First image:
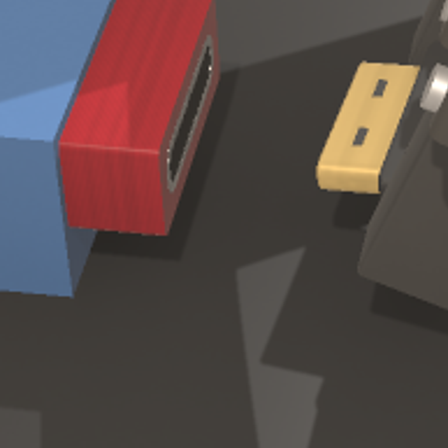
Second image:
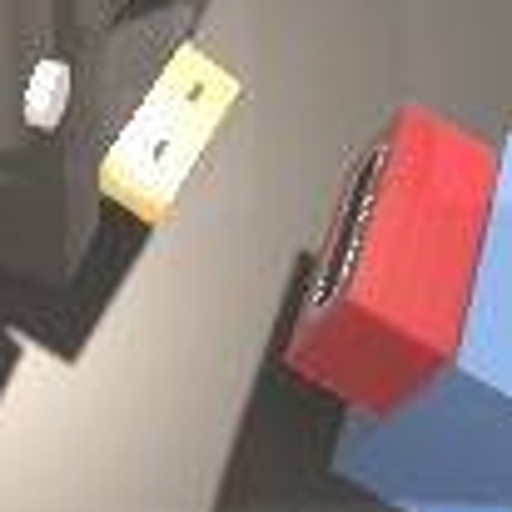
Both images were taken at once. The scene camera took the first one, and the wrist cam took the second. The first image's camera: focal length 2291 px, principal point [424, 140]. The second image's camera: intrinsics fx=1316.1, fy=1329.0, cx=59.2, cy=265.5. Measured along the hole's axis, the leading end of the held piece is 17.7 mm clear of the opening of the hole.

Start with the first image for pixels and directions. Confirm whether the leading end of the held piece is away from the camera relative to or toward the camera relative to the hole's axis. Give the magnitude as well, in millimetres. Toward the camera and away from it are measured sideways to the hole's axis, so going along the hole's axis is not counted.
1 mm away
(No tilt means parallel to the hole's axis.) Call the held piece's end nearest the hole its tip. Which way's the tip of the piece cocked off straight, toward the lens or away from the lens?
Away
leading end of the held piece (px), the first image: [340, 123]
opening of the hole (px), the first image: [190, 111]
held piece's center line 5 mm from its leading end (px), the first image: [382, 127]
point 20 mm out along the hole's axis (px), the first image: [358, 126]
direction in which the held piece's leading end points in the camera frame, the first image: [-0.97, -0.08, 0.22]
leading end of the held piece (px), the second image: [197, 152]
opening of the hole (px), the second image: [347, 227]
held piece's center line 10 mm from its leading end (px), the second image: [121, 94]
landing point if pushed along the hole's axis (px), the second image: [342, 237]
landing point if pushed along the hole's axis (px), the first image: [192, 110]
